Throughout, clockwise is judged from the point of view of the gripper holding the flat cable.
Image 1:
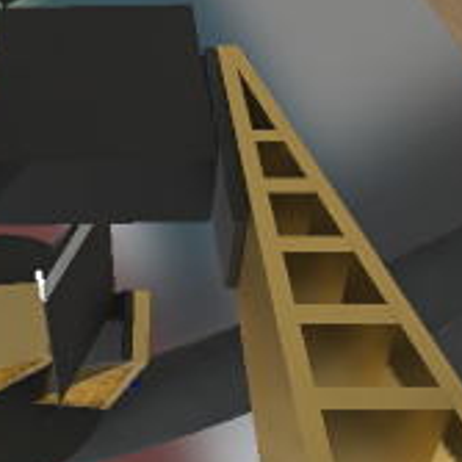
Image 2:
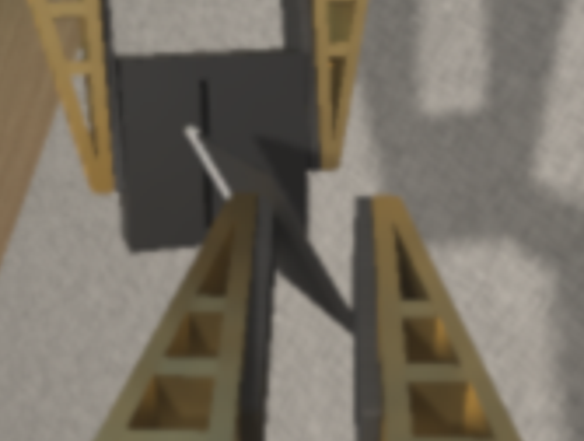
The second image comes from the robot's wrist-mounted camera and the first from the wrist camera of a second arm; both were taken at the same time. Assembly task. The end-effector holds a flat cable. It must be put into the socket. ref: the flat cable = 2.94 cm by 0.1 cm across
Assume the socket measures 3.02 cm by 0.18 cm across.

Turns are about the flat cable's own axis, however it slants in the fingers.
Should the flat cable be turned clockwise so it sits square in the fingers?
Yes

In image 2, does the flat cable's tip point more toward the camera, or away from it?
Away

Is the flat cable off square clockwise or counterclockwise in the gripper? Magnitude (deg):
31° counterclockwise
